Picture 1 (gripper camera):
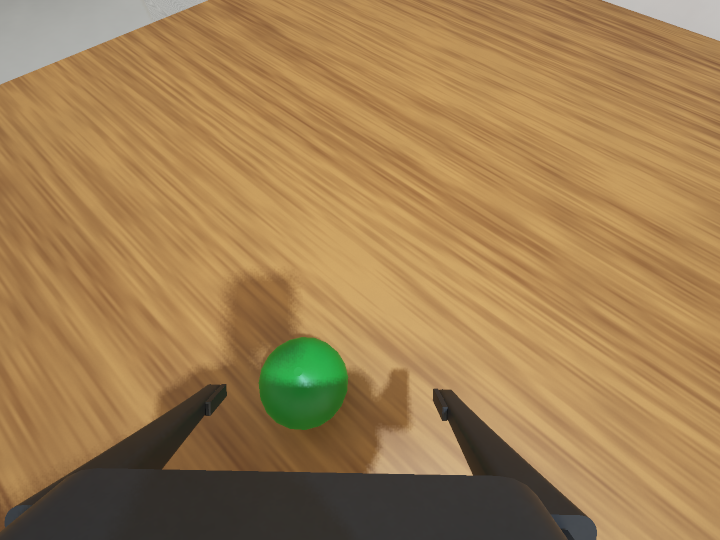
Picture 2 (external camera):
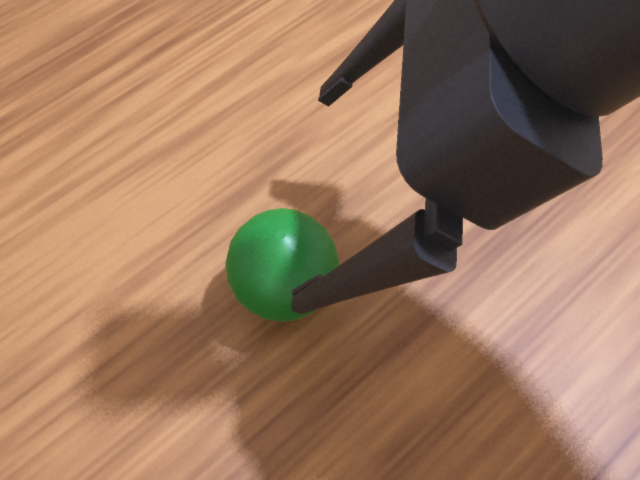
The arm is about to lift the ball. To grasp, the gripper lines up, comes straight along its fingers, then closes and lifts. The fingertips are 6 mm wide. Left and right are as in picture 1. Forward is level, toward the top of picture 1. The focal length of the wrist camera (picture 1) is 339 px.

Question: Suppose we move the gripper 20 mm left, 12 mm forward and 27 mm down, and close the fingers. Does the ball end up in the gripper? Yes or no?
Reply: Yes
